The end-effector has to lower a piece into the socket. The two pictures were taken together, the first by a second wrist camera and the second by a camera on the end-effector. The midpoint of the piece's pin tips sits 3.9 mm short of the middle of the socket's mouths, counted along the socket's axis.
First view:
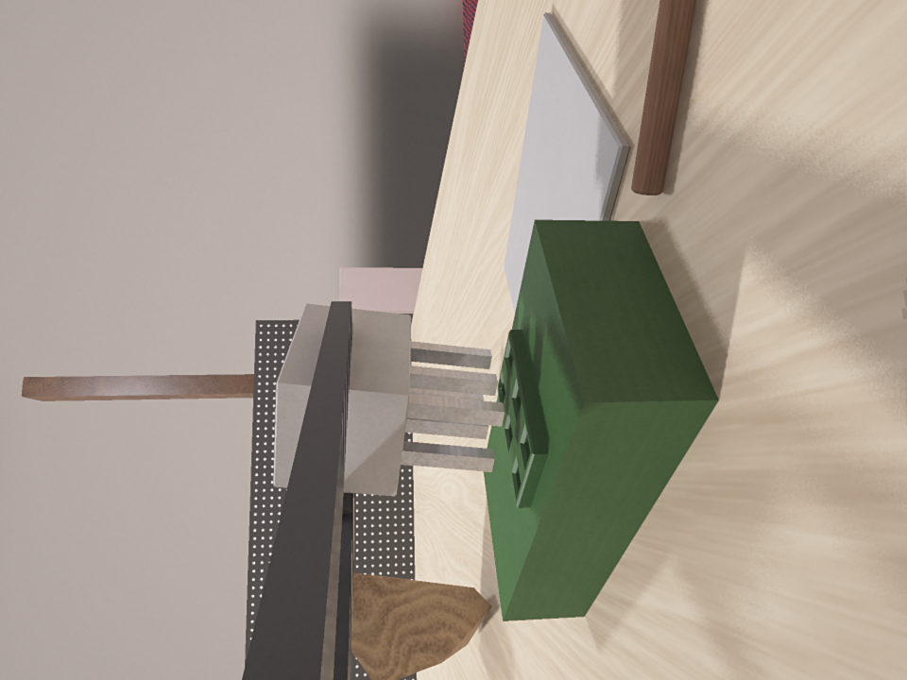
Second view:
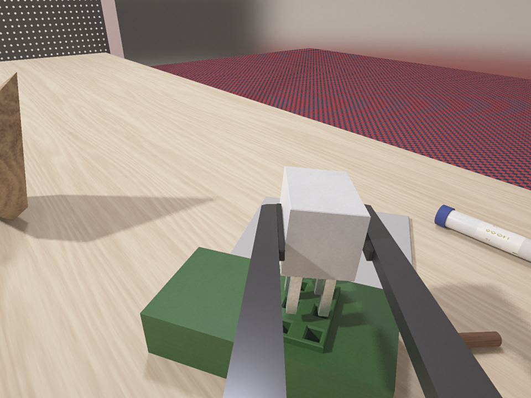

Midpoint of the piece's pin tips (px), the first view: x=491, y=407
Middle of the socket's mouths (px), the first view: x=512, y=416
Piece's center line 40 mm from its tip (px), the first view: x=315, y=390
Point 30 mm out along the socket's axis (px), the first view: x=377, y=419
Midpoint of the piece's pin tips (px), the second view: x=303, y=290
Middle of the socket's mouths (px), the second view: x=306, y=307
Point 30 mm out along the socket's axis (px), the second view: x=310, y=244
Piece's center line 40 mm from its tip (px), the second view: x=320, y=201
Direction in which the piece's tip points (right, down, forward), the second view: [-0.10, 0.90, 0.43]
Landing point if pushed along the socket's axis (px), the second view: x=303, y=298
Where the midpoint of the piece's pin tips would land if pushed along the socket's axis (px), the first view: x=508, y=406
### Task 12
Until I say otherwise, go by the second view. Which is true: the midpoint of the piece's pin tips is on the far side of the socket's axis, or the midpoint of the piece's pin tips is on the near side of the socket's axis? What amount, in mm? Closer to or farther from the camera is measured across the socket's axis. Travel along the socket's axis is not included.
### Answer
Far side, 5 mm
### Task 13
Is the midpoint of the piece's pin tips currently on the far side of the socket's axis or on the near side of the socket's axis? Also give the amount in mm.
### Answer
Far side, 5 mm
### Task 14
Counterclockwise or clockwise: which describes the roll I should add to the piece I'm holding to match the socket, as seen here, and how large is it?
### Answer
Clockwise, 20°.
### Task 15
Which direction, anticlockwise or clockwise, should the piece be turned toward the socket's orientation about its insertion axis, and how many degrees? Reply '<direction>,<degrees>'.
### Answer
clockwise,20
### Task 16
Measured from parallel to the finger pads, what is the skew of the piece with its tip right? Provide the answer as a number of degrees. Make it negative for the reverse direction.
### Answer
-6
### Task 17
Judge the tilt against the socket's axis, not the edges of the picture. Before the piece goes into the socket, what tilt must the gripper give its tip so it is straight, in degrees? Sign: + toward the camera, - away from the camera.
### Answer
-4°
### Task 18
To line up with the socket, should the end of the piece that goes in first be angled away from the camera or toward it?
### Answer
away
